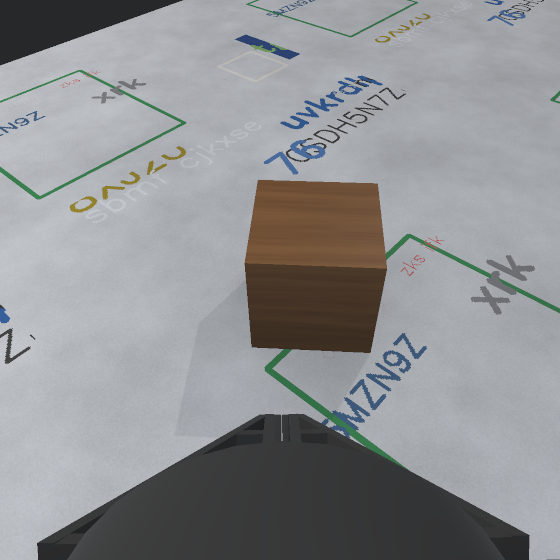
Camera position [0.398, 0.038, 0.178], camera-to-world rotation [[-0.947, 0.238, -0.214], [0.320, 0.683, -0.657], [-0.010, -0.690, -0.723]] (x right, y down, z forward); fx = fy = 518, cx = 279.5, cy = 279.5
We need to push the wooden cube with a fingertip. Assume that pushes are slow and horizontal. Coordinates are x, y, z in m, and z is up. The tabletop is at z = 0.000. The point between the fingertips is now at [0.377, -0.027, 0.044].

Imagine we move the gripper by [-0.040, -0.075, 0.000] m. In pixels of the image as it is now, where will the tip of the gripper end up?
[316, 236]

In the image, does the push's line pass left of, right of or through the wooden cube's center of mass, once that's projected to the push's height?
Through it

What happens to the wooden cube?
It slides along with almost no turn.

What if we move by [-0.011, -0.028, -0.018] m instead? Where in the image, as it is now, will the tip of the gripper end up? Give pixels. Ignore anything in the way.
[285, 380]

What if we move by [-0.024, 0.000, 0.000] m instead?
[361, 412]

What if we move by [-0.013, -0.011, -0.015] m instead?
[309, 416]

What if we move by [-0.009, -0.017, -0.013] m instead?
[292, 400]

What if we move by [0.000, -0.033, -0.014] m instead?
[250, 371]

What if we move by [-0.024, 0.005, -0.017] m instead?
[361, 455]

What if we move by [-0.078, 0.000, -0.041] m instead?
[484, 425]

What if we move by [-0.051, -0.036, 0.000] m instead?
[389, 300]
